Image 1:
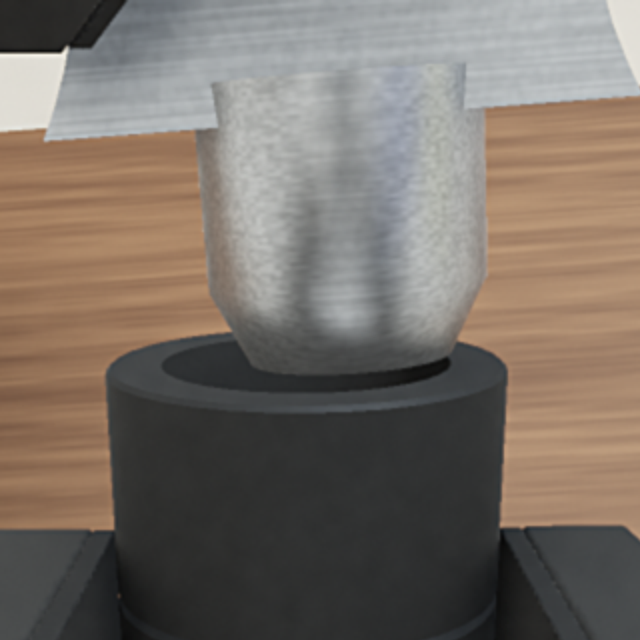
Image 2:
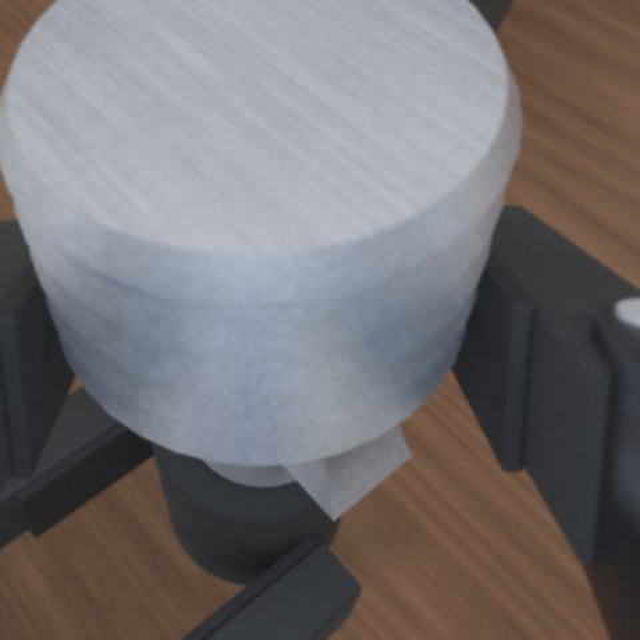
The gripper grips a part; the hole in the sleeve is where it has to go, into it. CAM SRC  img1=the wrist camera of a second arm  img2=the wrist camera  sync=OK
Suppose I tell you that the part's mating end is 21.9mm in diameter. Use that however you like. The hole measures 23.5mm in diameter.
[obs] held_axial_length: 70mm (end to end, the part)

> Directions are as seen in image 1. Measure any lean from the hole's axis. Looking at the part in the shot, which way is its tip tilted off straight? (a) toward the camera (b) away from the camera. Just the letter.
a
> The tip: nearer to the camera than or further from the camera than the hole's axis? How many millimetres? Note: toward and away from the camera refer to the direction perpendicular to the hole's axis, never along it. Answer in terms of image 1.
1.2 mm nearer
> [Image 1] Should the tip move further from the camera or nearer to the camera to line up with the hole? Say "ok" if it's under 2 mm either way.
ok
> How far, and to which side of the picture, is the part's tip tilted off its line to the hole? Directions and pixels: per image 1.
3° to the right
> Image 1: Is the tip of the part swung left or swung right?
It's swung right.
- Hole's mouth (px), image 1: [305, 361]
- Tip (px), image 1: [350, 355]
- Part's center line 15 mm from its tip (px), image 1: [340, 159]
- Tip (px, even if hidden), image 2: [263, 434]
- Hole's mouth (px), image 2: [253, 414]
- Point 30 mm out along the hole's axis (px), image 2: [252, 311]
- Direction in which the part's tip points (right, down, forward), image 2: [0.06, 0.64, 0.76]
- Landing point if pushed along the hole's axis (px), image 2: [262, 436]
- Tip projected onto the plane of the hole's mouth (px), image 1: [350, 364]
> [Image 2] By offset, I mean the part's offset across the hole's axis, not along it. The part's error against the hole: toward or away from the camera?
Toward
